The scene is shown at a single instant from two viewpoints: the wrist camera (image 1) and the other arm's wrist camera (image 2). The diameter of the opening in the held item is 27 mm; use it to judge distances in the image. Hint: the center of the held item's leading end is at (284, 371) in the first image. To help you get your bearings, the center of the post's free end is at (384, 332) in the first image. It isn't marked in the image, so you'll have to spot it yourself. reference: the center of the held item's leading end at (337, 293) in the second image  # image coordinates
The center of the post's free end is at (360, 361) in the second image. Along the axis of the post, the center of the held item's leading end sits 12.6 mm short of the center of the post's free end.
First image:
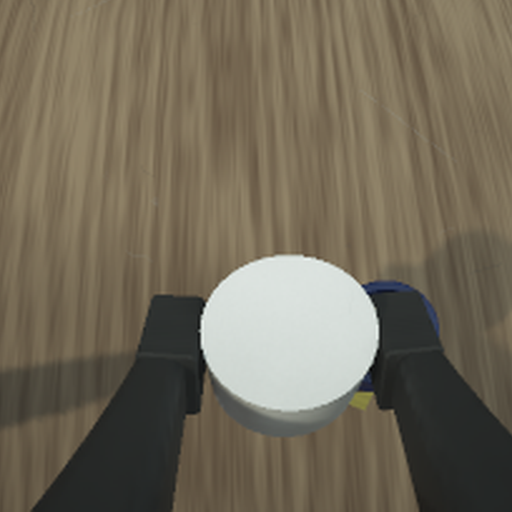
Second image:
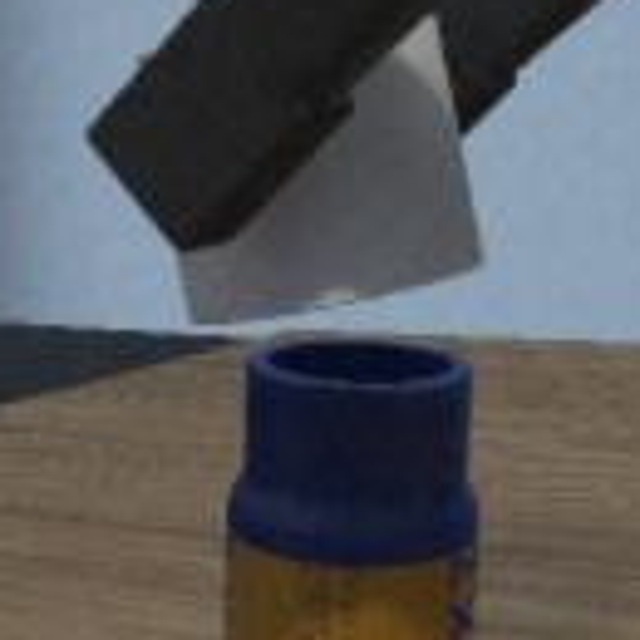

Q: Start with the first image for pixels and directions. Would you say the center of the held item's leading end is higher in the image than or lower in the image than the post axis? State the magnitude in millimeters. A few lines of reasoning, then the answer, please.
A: Leading end at (284, 371), post at (384, 332)
Gap along the axis ≈ 12.6 mm
Pushed straight on, it lands at (281, 371)
Its miss has a component of 34.4 px down in the image
Scale that way ≈ 4.09 px/mm
Offset = 34.4 / 4.09 = 8.4 mm
So: lower, 8.4 mm
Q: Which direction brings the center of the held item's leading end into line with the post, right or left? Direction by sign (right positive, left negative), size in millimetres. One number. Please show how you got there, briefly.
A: Leading end at (284, 371), post at (384, 332)
Gap along the axis ≈ 12.6 mm
Pushed straight on, it lands at (281, 371)
Its miss has a component of 104.8 px left
Scale that way ≈ 4.44 px/mm
Offset = 104.8 / 4.44 = 23.6 mm
So: 23.6
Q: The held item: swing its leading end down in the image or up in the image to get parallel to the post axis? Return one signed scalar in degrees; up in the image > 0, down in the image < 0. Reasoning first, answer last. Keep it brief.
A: Leading end at (284, 371)
20 mm back along its center line: (288, 342)
If it were straight, that would be at (290, 369)
The difference has a component of 27.2 px up in the image
At about 5.22 px/mm, that's 27.2 / 5.22 = 5.2 mm
Its rear end leans asin(5.2 / 20) = 15° that way, so its leading end points down in the image
So: 15
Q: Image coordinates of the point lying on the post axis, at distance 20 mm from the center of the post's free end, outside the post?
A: (404, 323)
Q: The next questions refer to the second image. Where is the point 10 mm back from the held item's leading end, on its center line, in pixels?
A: (317, 195)
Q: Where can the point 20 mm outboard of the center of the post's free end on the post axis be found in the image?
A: (367, 189)
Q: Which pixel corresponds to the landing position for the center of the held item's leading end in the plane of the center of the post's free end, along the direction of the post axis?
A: (332, 415)
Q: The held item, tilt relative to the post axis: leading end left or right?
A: right
